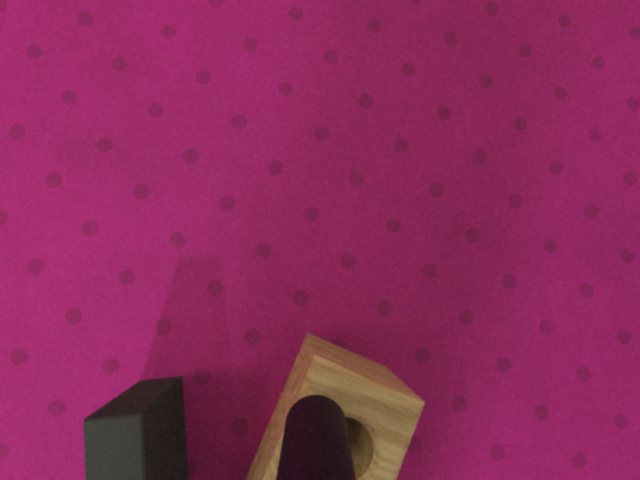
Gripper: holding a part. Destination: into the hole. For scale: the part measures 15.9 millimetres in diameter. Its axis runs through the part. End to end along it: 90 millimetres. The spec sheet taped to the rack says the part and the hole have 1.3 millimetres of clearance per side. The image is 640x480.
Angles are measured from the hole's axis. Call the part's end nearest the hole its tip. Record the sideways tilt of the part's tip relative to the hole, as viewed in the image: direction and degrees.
Right, 5°
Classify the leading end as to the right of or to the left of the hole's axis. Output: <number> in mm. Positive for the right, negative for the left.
-5
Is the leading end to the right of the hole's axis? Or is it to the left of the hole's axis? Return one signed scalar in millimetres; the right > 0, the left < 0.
-5
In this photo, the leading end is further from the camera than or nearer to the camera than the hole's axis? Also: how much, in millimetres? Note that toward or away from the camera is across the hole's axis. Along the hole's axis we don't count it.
nearer, 13 mm
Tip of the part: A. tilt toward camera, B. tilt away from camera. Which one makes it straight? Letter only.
B
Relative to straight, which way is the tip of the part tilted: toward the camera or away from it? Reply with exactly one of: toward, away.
toward
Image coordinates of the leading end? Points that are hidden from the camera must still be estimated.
[315, 421]
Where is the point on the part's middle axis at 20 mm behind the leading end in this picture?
[315, 465]
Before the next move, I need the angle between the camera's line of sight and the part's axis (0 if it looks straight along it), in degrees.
25°
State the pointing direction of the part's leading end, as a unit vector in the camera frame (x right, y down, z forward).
[0.00, 0.00, 1.00]
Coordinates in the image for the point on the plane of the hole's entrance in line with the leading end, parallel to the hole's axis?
[314, 411]
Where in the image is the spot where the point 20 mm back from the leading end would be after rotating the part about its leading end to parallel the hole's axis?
[322, 455]
